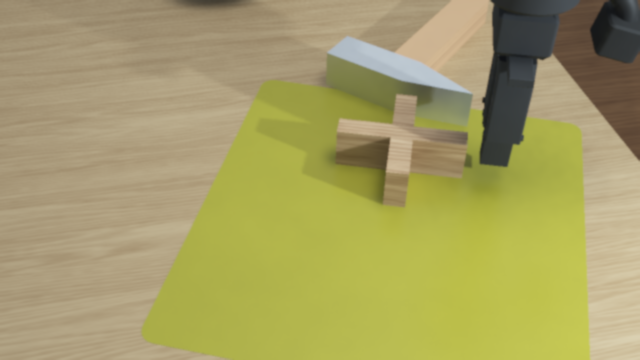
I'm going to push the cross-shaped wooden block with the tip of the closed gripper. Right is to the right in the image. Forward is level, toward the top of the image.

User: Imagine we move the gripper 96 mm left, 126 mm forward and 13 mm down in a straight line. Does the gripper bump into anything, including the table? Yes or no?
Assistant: Yes
